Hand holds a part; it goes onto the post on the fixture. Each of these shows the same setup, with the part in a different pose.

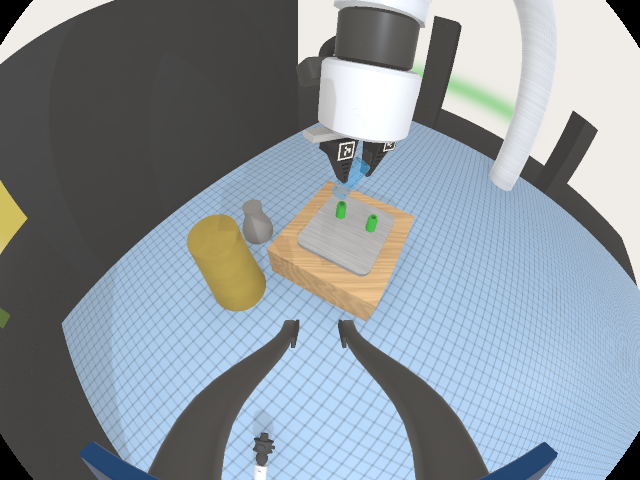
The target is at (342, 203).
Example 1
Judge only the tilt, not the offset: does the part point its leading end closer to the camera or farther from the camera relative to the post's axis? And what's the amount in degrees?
16° closer
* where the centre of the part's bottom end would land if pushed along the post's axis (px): (336, 205)

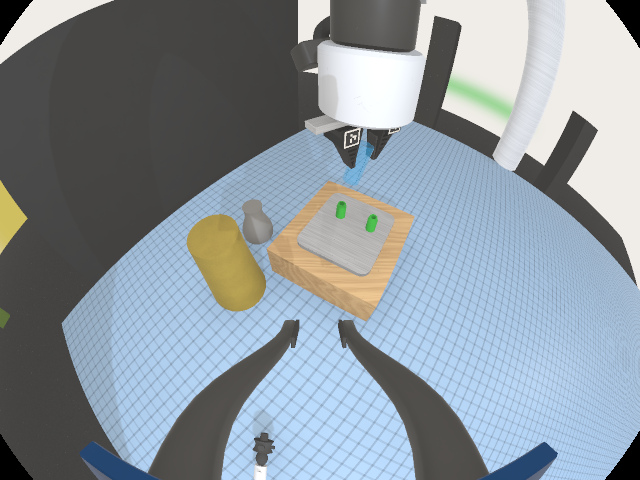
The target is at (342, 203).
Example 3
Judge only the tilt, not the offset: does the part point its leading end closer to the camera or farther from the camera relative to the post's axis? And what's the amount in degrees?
9° closer
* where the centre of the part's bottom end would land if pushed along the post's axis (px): (347, 201)

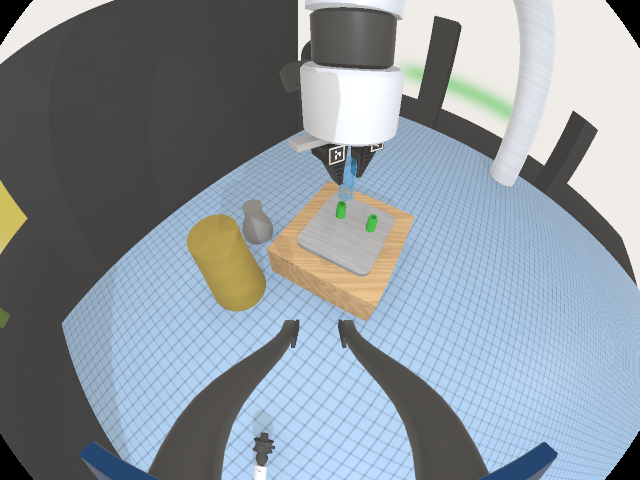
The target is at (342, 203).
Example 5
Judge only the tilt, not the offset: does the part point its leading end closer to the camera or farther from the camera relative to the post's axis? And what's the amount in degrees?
1° closer
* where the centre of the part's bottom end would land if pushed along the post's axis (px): (344, 203)

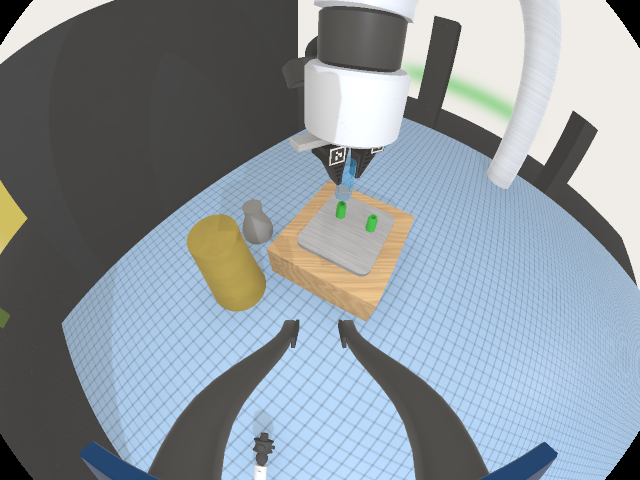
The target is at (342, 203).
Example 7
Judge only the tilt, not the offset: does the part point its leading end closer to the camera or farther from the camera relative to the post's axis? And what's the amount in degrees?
0°
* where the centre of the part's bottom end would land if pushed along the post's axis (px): (342, 203)

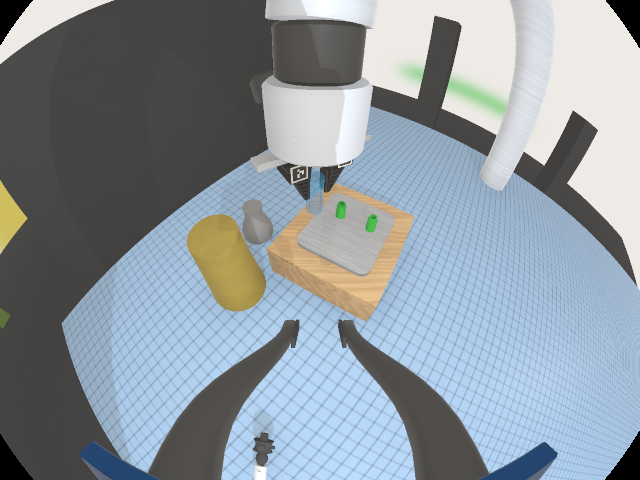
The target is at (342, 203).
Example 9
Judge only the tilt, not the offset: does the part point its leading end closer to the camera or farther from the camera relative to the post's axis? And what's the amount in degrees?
0°
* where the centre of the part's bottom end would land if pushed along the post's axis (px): (314, 209)

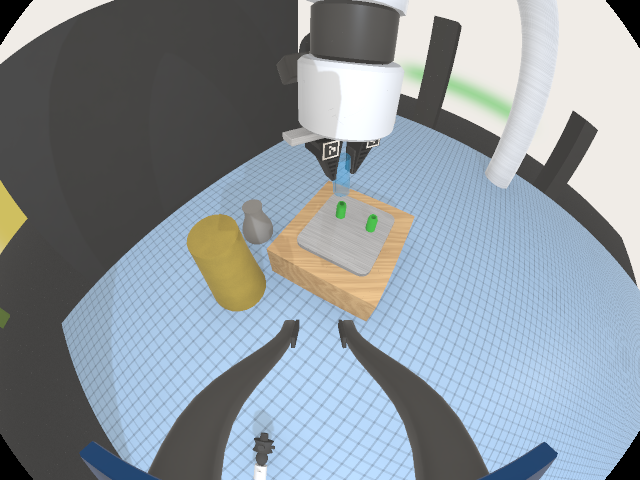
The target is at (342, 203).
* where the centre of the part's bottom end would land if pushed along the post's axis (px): (339, 202)

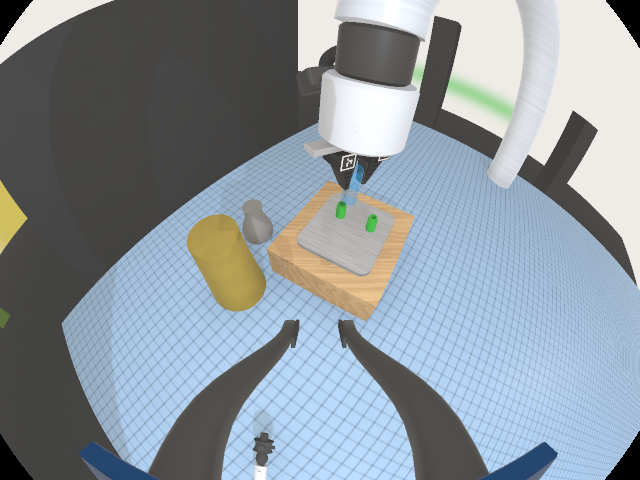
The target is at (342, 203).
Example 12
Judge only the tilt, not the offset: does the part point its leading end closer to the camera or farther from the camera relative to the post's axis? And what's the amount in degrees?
2° closer
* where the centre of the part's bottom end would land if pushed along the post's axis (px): (348, 200)

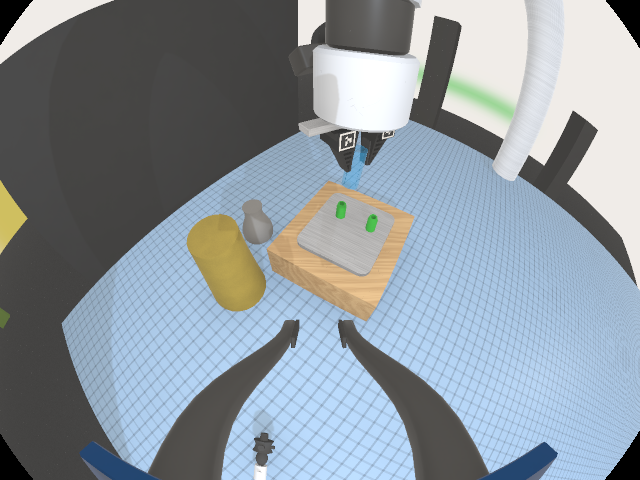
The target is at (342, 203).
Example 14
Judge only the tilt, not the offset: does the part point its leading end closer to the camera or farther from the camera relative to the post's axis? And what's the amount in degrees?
4° closer
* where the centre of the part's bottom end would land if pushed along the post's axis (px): (347, 202)
